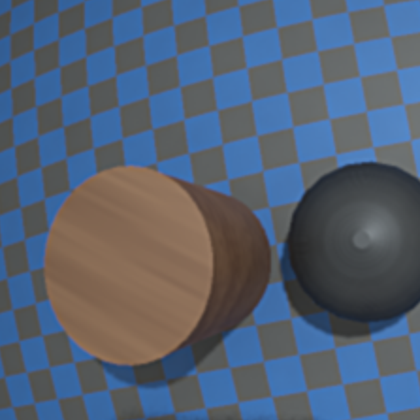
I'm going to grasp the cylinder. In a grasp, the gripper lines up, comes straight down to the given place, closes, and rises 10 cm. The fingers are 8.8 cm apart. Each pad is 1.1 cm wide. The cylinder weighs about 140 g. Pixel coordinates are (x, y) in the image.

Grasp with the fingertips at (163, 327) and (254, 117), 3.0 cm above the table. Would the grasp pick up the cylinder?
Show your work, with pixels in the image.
Way in: a finger hits the cylinder at (91, 339).
Answer: No.
